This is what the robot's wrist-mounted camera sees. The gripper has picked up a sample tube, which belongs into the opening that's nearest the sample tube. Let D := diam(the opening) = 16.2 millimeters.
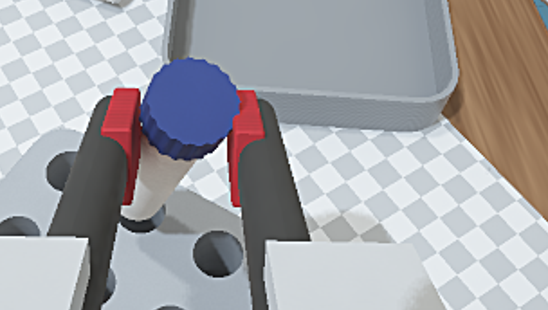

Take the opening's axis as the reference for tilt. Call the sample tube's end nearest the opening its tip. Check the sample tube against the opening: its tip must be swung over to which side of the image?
Right

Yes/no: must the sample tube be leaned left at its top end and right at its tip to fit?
yes

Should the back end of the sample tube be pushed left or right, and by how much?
Left, 10.6°

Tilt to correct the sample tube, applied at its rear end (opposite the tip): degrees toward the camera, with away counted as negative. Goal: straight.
-14.1°

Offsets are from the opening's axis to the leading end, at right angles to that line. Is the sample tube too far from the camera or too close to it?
Too close to the camera, by 5 mm.
